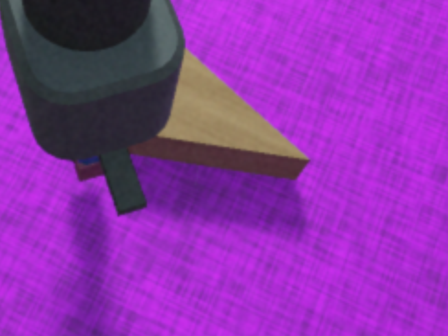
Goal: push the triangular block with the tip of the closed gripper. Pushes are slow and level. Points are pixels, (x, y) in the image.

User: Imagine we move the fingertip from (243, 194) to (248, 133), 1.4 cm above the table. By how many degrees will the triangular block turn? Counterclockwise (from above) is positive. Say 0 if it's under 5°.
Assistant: 29
